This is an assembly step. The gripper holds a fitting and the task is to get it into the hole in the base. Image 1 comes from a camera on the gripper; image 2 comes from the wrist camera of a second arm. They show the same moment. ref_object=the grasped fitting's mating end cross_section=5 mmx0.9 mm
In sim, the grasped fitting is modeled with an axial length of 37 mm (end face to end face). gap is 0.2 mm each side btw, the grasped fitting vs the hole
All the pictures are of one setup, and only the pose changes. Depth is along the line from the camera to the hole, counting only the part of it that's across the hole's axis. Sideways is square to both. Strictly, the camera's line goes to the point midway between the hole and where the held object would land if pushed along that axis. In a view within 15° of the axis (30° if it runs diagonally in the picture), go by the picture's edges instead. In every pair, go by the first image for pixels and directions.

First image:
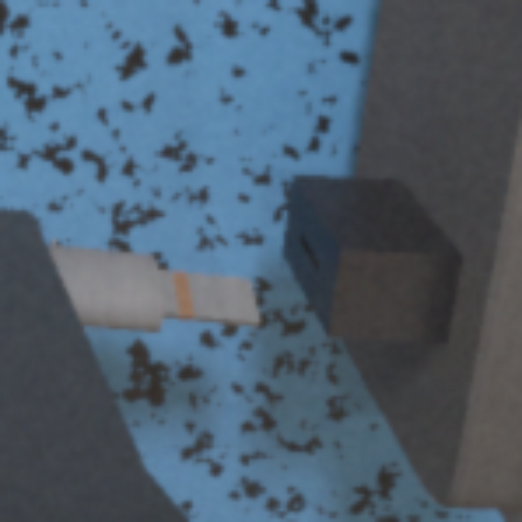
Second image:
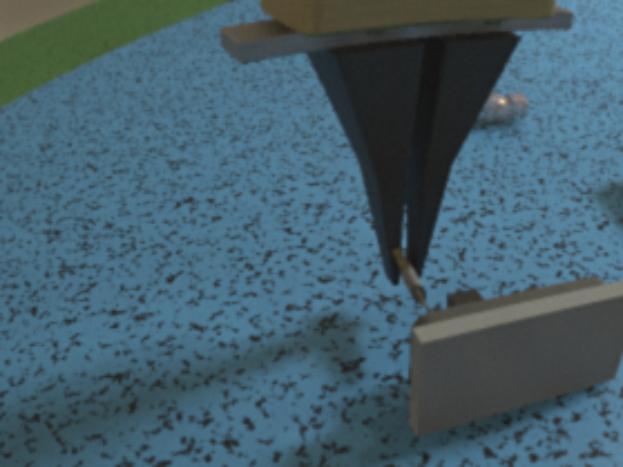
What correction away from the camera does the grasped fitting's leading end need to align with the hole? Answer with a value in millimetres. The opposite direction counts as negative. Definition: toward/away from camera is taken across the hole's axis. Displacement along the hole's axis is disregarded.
-6.7
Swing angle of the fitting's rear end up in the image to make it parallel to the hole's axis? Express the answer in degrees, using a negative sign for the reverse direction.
-3
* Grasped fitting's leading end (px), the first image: (254, 302)
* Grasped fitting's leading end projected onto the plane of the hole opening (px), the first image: (290, 304)

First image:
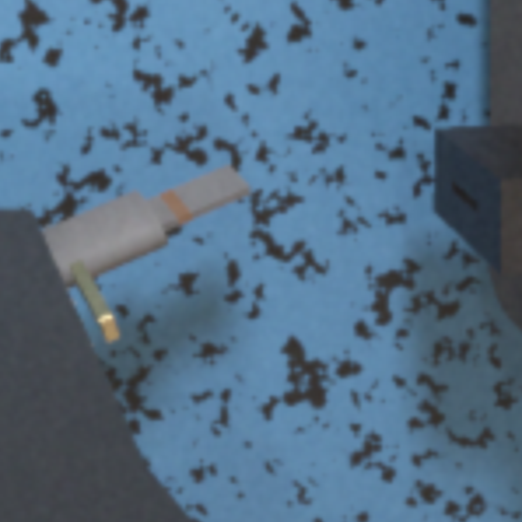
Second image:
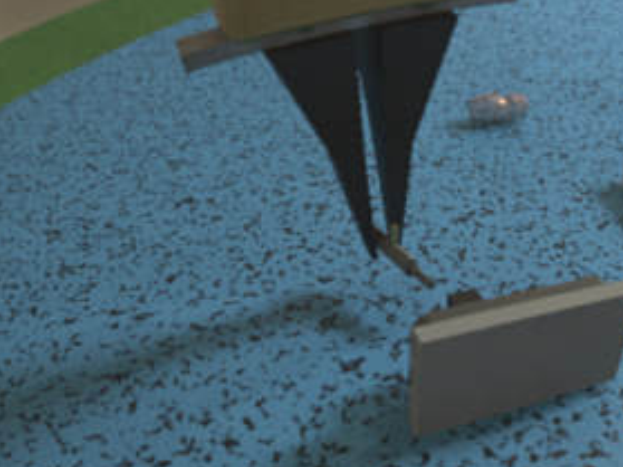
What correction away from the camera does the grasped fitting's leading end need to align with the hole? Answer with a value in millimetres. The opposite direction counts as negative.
-5.3
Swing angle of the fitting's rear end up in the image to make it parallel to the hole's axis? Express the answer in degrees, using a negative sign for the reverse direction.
20
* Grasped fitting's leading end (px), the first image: (240, 178)
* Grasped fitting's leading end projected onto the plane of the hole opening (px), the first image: (437, 171)

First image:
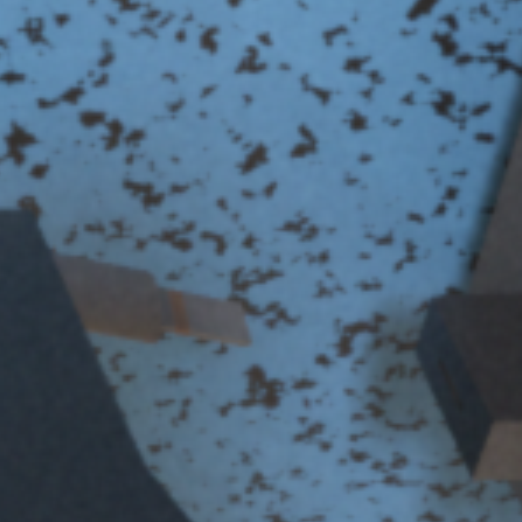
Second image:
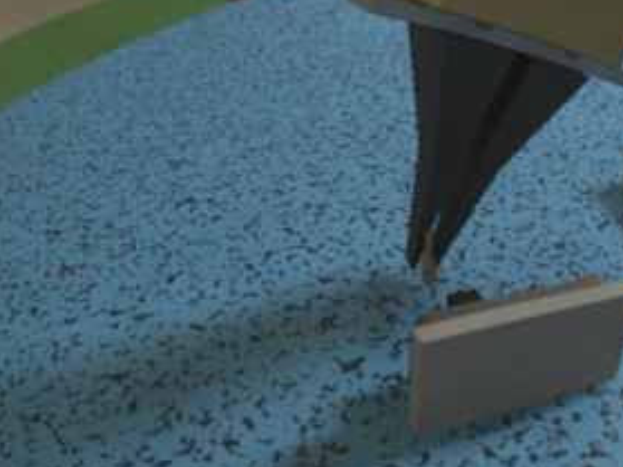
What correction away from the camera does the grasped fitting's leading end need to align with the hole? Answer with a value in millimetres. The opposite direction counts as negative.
-4.1
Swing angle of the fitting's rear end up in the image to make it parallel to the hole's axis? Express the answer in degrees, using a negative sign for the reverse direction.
-11
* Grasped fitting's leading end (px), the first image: (245, 325)
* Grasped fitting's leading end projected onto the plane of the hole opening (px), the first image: (420, 319)

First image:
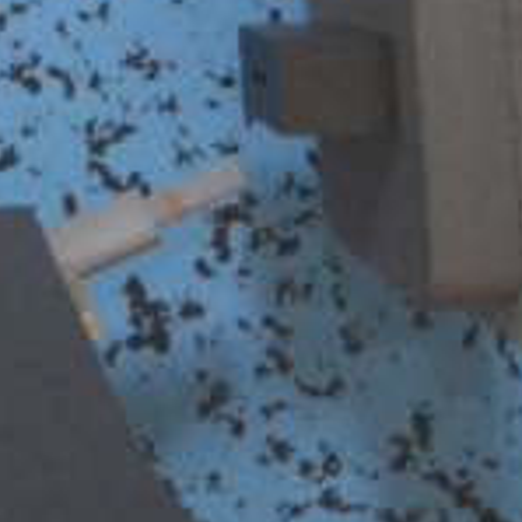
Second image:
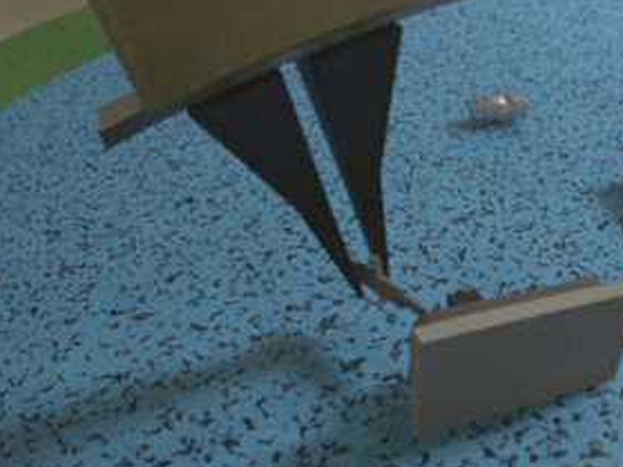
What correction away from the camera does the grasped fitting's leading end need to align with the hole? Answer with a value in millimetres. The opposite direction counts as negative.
-3.1
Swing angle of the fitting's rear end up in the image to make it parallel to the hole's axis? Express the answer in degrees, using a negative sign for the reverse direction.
21
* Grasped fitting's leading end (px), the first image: (239, 173)
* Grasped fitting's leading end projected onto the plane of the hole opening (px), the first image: (260, 172)

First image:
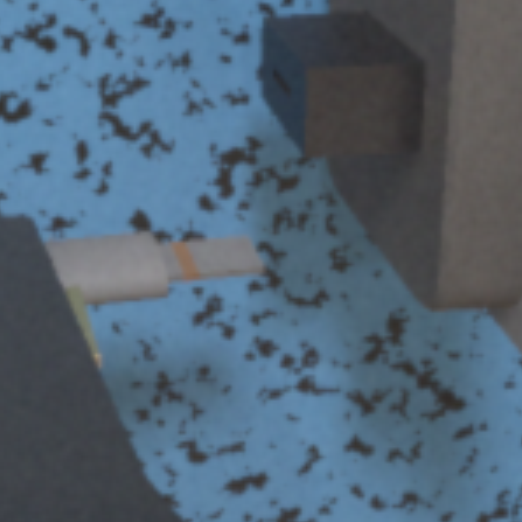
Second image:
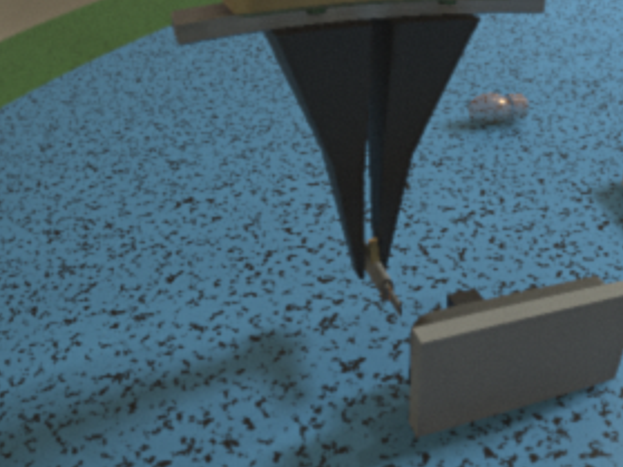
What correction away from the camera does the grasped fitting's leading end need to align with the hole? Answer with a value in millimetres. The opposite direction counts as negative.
-7.4
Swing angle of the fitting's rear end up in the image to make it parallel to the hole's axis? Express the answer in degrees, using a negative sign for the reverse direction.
2
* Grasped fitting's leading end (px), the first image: (256, 254)
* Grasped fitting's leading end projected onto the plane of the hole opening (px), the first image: (284, 252)
